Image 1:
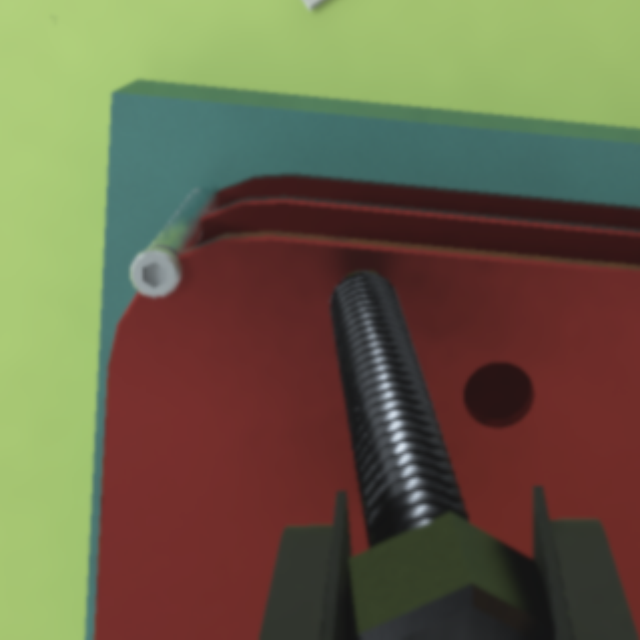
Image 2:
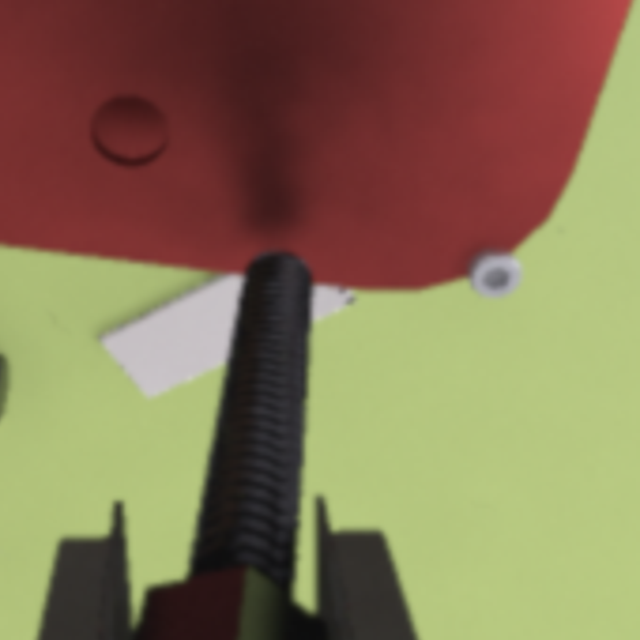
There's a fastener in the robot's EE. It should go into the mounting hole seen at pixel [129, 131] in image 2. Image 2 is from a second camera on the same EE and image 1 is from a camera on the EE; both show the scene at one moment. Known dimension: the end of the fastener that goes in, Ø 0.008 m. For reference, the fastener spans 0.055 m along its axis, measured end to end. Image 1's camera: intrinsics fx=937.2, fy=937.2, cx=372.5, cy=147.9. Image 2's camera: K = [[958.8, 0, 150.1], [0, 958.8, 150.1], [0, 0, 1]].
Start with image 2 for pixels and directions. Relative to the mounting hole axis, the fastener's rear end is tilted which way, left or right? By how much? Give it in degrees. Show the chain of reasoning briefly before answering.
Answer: Tip at (278, 279)
30 mm back along its center line: (255, 463)
If it were straight, that would be at (290, 490)
The difference has a component of 37.8 px left
At about 12.21 px/mm, that's 37.8 / 12.21 = 3.1 mm
Its rear end leans asin(3.1 / 30) = 6° that way, so its tip points right
Final answer: Left, 6°
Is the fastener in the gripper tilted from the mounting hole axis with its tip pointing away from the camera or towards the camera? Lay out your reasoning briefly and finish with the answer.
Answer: If it were straight, the fastener would be seen about 35° from end-on
It's seen about 30° from end-on
Its rear end leans 35 - 30 = 5° towards the camera, so its tip points away from the camera
Final answer: Away
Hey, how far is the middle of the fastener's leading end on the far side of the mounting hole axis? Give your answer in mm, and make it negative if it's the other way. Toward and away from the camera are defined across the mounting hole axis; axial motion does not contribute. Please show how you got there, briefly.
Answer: Image 2: tip at (278, 279), mounting hole at (129, 131)
Image 1: tip at (363, 301), mounting hole at (498, 395)
Let g be the gap along the axis, d the offset away from image 2's camera, and s the offset to the right in image 2
s ≈ 17.5 mm
In image 2 it looks 12.1 mm out along the axis: 0.46 g + 0.87 d - 0.16 s = 12.1
In image 1 it looks -14.3 mm out along the axis: 0.45 g - 0.84 d - 0.31 s = -14.3
Solving: g = 6.2 mm, d = 13.9 mm
Final answer: 13.9
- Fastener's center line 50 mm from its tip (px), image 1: (443, 632)
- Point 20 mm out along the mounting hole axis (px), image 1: (526, 481)
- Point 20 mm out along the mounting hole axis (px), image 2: (106, 229)
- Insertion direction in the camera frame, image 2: [0.08, -0.47, 0.88]
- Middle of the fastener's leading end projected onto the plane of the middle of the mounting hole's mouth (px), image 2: (276, 248)
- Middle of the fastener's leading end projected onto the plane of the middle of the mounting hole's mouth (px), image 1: (362, 283)
